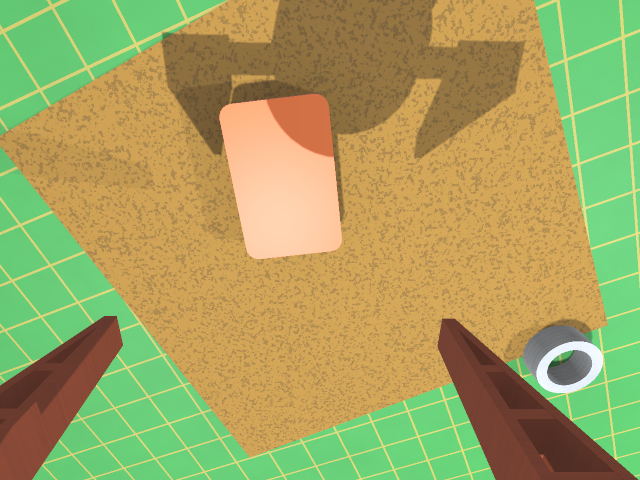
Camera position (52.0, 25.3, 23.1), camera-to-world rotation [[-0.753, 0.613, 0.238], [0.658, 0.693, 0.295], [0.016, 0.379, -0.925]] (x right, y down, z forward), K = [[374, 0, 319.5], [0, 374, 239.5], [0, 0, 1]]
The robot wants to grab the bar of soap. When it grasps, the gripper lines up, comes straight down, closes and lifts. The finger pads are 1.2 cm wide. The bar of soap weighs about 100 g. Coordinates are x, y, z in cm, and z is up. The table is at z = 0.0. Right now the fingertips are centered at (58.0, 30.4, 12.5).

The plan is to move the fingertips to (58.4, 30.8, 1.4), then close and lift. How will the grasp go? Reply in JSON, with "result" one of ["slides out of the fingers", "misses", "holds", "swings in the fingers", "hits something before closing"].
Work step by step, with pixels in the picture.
Open fingertips: (207, 232) and (382, 234)
Their height above the table: 1.4 cm
Way in: clear.
The fingers overlap it by 1.2 cm from their tips.
Width at the pads: 5.7 cm
Once gripped, the pads press on it about 5° from head-on.
Weight: about 100 g
Center of mass: (286, 178), 3.4 cm horizontally from the middle of where it's gripped
The pads can hold that.
Answer: {"result": "holds"}

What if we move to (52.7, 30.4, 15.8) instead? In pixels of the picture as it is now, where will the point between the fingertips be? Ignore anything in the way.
(438, 291)

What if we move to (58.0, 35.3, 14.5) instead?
(380, 462)

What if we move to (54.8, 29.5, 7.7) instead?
(330, 212)
